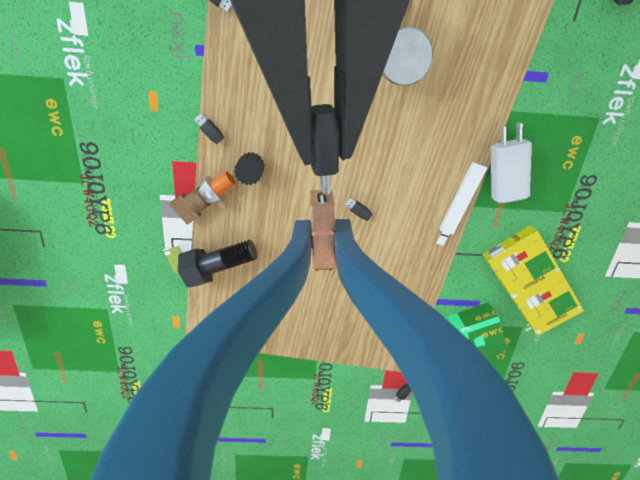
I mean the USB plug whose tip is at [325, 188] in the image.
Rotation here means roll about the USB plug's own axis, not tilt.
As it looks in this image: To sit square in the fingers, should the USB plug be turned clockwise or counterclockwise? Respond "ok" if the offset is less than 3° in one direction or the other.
Counterclockwise
